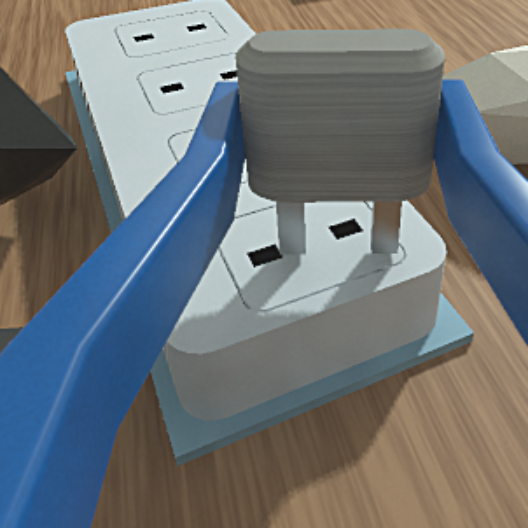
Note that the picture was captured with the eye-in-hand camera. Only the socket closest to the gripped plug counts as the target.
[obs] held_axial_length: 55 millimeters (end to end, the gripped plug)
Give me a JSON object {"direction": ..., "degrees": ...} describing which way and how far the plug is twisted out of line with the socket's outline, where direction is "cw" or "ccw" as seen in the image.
{"direction": "cw", "degrees": 25}
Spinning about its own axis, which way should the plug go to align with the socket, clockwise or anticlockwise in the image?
It should go anticlockwise.
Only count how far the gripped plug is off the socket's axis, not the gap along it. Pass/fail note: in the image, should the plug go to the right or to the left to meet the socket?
To the left
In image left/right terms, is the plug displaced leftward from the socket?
No
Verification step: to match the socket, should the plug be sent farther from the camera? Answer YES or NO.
YES
